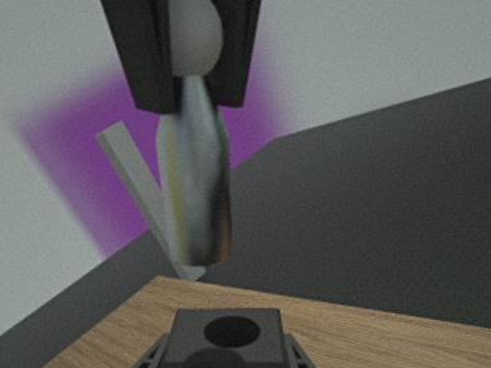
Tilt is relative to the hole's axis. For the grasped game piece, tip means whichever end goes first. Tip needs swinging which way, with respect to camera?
Toward the camera.
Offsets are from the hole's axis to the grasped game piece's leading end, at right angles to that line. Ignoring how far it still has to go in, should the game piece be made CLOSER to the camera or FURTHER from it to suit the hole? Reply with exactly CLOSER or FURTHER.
CLOSER
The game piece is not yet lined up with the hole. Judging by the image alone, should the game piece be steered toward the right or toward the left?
Toward the right
